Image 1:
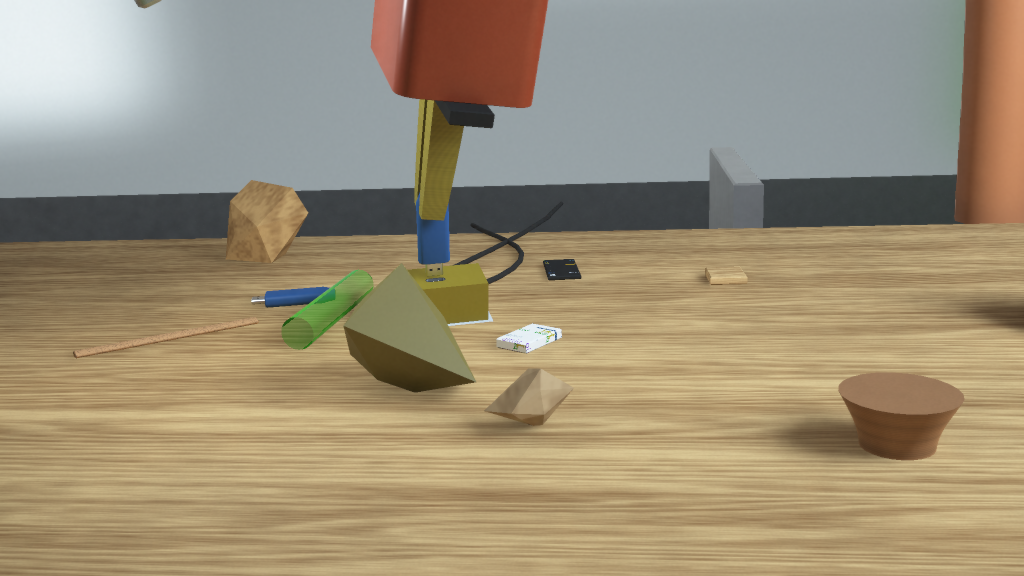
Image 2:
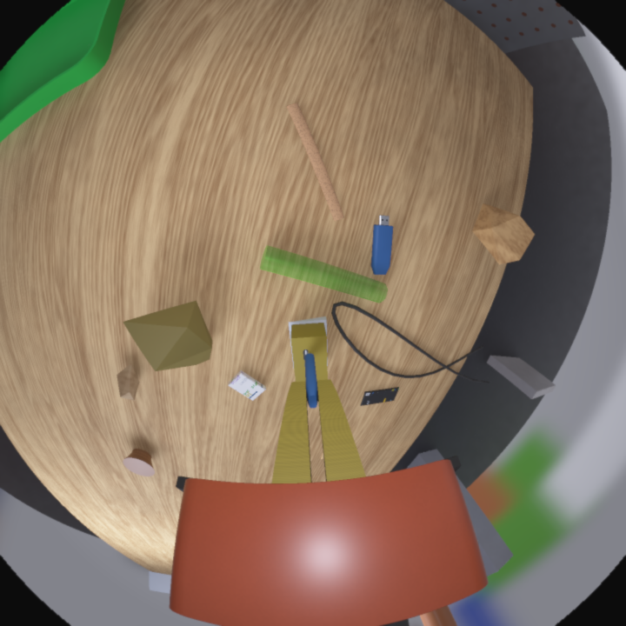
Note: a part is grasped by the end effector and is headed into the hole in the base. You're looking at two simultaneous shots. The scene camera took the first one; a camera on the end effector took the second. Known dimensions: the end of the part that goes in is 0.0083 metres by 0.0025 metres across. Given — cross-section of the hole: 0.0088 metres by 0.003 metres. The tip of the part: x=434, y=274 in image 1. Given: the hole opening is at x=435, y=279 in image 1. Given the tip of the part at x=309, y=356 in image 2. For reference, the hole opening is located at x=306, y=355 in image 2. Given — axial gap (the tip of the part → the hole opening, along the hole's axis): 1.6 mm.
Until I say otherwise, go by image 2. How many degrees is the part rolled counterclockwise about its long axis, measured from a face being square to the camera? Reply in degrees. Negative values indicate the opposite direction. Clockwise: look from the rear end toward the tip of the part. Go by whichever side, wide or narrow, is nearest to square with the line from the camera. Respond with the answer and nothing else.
0
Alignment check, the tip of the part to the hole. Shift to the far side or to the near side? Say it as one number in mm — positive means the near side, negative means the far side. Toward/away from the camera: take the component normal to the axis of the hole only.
0
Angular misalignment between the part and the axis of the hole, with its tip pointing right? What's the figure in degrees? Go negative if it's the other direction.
0
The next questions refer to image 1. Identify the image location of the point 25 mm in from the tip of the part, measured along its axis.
x=433, y=225
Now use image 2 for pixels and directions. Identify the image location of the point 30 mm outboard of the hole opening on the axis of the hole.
x=307, y=384
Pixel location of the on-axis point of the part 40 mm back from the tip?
x=312, y=398
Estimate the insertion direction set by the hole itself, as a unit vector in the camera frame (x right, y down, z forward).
[-0.05, -0.42, 0.91]
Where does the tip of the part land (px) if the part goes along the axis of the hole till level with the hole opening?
x=309, y=354
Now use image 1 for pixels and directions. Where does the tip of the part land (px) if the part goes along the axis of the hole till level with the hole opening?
x=434, y=277
